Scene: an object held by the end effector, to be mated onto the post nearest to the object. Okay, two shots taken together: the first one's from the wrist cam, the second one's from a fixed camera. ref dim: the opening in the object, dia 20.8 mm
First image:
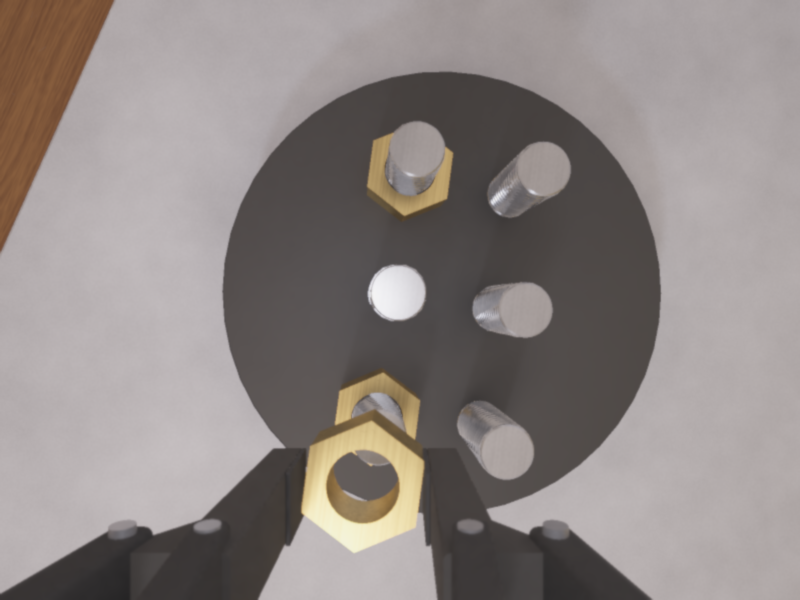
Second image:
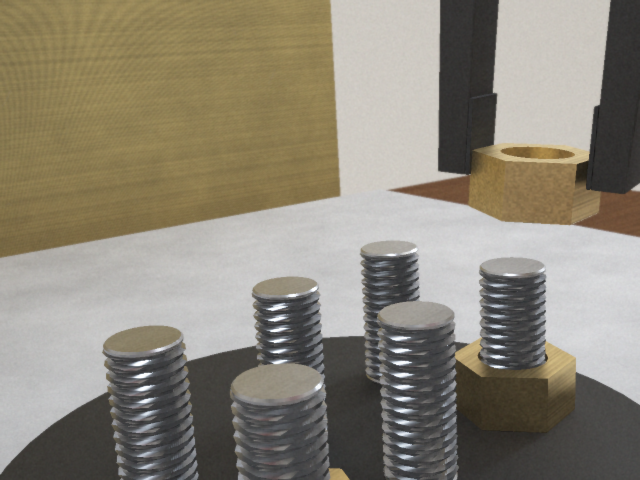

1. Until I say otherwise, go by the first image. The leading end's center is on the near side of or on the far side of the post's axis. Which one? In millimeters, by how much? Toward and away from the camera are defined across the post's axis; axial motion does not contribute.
far side, 4.7 mm
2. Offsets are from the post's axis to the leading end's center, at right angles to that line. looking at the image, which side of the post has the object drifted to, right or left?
left
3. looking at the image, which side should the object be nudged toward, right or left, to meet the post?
right
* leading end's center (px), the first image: (367, 467)
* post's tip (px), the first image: (379, 437)
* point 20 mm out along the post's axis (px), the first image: (381, 454)
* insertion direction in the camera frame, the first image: [-0.08, 0.00, 1.00]
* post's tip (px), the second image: (512, 265)
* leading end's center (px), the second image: (532, 210)
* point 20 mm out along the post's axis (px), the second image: (512, 198)
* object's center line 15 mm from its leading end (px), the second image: (536, 159)
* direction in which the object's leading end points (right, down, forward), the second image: [-0.01, 0.96, 0.27]
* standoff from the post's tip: 15.9 mm
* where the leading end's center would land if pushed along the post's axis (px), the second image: (532, 262)
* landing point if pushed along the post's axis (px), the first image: (366, 452)
